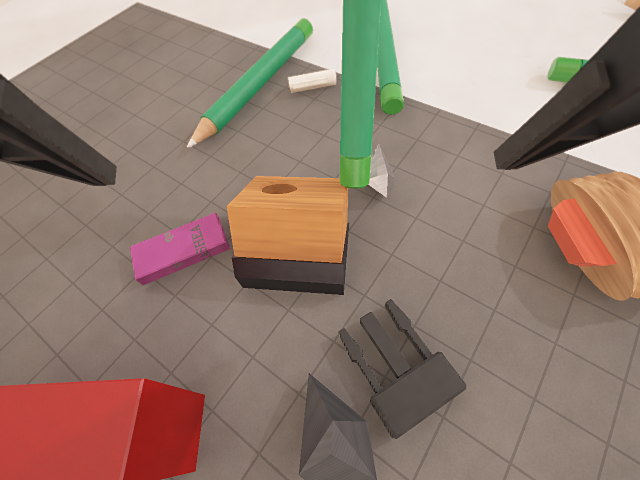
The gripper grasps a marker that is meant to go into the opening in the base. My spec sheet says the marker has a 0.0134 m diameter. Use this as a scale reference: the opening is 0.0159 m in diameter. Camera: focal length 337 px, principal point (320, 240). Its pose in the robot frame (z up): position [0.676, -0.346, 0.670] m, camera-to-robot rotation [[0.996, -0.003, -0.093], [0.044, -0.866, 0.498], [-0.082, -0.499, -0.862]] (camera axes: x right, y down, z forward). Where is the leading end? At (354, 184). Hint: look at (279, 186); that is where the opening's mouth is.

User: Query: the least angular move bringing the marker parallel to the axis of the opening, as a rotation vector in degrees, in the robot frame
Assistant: [0, 0, 0]

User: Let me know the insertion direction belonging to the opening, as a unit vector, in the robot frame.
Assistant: [-0.03, -0.52, -0.85]

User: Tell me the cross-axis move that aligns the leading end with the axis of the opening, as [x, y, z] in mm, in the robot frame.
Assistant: [-33.7, -1.2, 2.0]

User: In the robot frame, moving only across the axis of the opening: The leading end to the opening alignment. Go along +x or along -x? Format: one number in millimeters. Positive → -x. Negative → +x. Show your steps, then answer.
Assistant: Move right ≈ -33.8 mm, along [0.99, 0.06, -0.08]
Move to the far side ≈ 1.2 mm, along [-0.10, 0.85, -0.52]
x: -33.8 × 0.99 + 1.2 × -0.1 = -33.6 mm
Answer: +33.6

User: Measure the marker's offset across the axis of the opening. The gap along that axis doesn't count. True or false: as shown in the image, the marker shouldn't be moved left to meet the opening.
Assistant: False

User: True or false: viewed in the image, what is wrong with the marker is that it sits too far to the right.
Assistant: True

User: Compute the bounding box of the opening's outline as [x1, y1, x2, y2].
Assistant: [261, 181, 296, 193]

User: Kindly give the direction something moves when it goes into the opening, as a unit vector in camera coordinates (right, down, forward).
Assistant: [0.01, 0.88, 0.48]

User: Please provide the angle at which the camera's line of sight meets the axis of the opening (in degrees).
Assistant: 71°

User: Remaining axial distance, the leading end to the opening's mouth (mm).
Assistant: 1.0 mm

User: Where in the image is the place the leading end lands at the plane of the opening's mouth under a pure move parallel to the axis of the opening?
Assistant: (354, 186)
